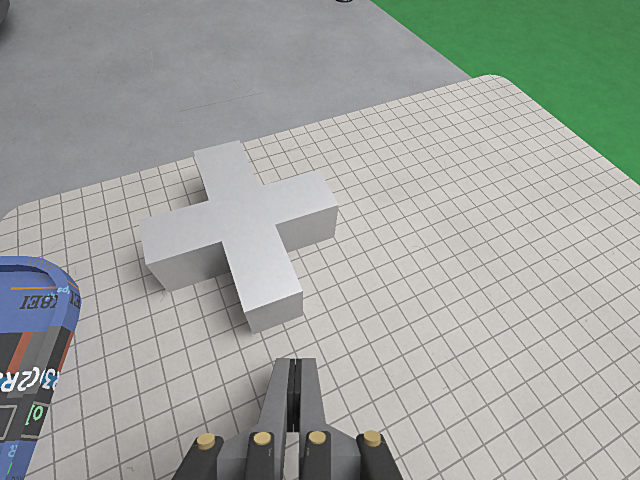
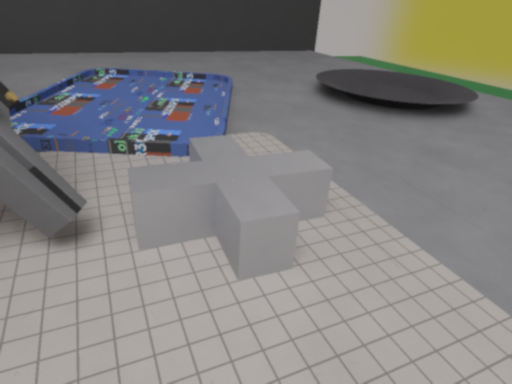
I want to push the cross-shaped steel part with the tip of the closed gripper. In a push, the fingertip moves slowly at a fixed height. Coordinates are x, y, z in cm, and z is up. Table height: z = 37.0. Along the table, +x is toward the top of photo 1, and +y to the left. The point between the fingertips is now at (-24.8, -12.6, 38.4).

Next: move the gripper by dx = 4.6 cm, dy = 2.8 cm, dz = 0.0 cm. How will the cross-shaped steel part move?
It slides, and turns clockwise by about 15° (seen from above).

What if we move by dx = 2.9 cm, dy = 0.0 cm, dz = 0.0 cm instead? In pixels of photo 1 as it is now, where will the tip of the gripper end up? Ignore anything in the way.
(298, 310)

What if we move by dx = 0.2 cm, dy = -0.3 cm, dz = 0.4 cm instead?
(302, 368)

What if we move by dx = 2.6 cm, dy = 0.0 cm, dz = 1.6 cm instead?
(297, 305)

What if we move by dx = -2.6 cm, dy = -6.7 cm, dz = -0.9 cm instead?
(452, 447)
